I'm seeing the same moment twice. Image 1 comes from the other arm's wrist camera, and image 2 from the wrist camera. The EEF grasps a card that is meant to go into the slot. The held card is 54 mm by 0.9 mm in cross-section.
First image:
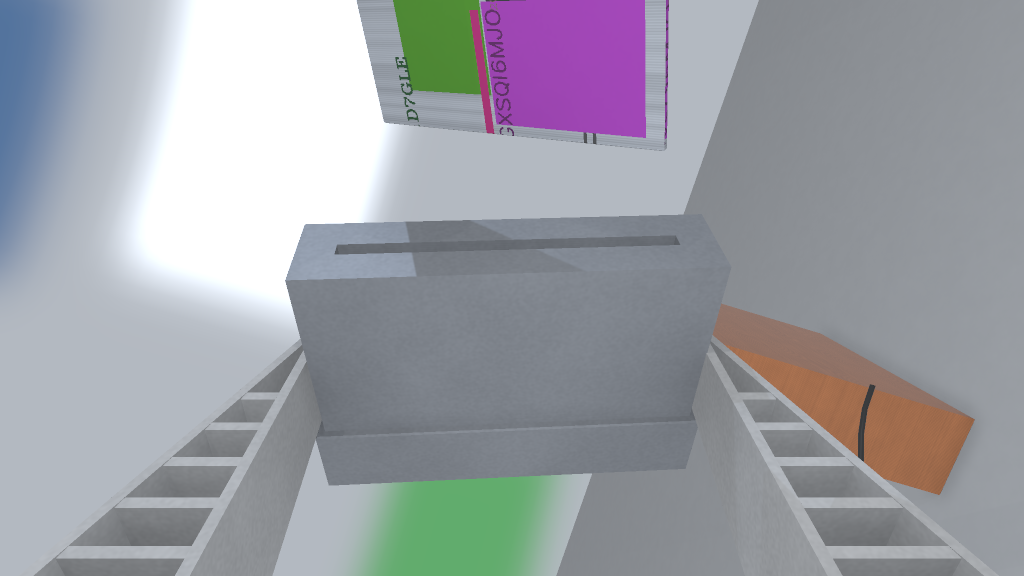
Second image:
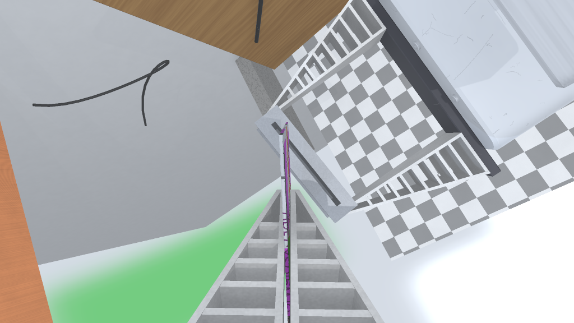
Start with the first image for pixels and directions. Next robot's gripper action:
Swing the card's back end 7 degrees right and 6 degrees closer to the camera, pivoting on its tip. Roll it 36 degrees counterclockwise, as seen from its back end. Move the card 11 mm closer to the camera. Then slide it straight in.
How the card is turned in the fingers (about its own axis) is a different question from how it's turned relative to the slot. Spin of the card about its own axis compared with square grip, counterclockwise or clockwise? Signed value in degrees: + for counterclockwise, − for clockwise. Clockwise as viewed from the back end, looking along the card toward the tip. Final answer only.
+3
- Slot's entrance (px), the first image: x=509, y=244
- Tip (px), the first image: x=506, y=134
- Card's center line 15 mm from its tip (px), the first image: x=494, y=38
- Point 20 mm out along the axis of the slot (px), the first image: x=510, y=129
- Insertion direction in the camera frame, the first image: [-0.01, 0.79, 0.62]
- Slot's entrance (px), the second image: x=305, y=163
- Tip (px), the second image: x=289, y=177
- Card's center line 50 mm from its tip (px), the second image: x=288, y=204
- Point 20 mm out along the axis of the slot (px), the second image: x=307, y=163
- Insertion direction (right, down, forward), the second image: [0.01, 0.03, 1.00]
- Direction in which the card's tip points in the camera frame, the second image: [0.02, -0.14, 0.99]
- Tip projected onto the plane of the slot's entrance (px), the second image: x=289, y=176
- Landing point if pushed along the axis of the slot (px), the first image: x=506, y=209
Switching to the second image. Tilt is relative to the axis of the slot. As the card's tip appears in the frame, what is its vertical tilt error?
Tip tilted up
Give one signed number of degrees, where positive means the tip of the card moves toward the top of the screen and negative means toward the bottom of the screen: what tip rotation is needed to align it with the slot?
-10
